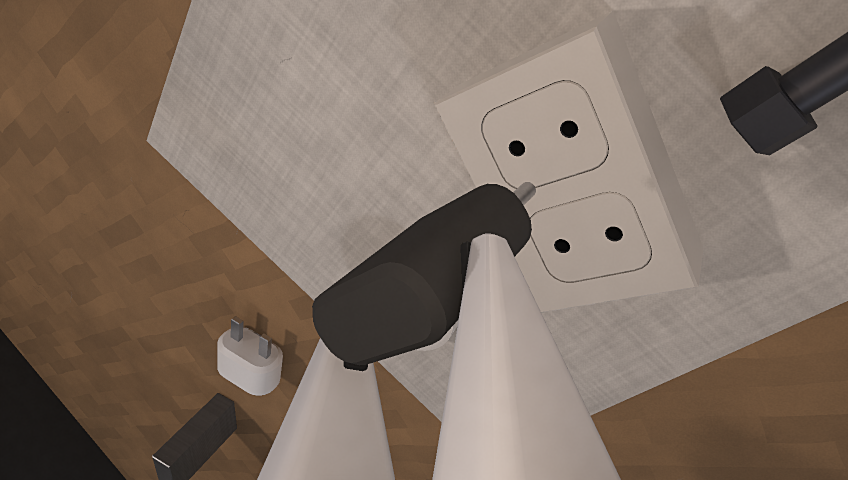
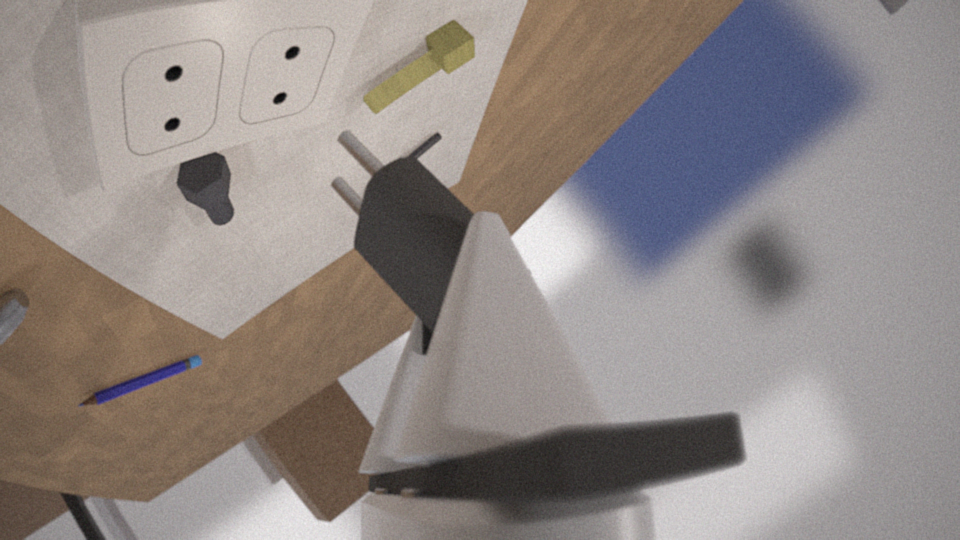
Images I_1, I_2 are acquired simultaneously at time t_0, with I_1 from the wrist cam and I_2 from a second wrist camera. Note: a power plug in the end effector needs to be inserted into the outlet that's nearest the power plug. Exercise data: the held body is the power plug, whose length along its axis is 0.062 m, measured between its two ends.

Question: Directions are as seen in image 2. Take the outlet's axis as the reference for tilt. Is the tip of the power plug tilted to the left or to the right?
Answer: The tip is tilted to the left.
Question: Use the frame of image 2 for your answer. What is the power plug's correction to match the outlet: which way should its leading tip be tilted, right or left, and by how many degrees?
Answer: Right, 6 degrees
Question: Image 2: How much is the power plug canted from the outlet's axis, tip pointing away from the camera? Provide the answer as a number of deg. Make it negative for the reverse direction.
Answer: 0
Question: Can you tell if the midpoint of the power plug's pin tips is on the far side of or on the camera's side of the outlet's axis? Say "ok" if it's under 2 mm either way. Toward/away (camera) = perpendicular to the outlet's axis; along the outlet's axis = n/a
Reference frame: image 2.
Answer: camera's side
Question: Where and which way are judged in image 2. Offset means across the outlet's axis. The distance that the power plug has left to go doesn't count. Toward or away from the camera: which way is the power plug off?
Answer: Toward the camera
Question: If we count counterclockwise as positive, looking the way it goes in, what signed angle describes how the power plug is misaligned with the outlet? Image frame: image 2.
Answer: 9°
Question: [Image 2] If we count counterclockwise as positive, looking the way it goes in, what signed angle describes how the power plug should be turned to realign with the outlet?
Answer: -9°
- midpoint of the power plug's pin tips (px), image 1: [501, 202]
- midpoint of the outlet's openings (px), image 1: [542, 139]
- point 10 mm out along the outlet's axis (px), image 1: [533, 150]
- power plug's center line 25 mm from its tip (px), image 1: [457, 241]
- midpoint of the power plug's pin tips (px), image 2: [338, 159]
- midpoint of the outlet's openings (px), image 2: [285, 76]
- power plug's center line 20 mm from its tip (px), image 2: [383, 206]
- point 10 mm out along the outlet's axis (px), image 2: [298, 94]
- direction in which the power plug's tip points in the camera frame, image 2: [-0.70, -0.71, 0.10]
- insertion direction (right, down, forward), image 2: [-0.62, -0.77, 0.12]
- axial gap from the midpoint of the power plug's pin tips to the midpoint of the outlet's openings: 41 mm
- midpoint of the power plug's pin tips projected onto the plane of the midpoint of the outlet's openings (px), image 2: [278, 75]
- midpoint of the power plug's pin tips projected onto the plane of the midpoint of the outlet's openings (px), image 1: [543, 148]
